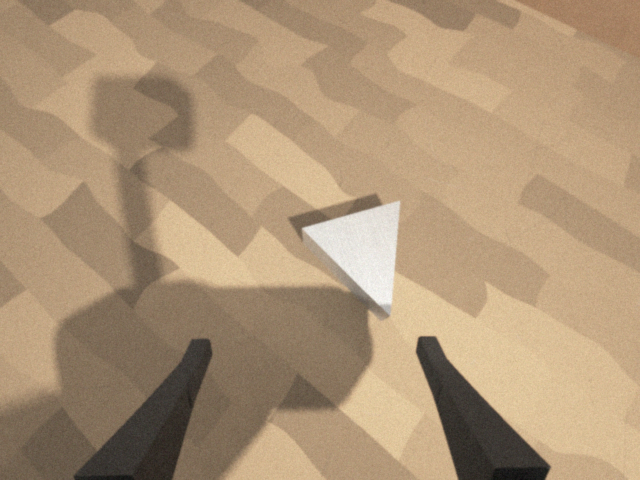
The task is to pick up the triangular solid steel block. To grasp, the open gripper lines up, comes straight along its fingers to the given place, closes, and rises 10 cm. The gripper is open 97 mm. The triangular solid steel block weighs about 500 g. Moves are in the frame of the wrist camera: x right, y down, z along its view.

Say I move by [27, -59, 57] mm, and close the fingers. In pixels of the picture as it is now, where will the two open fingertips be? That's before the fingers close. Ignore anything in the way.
[282, 227] and [432, 226]

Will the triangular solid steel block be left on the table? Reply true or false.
false
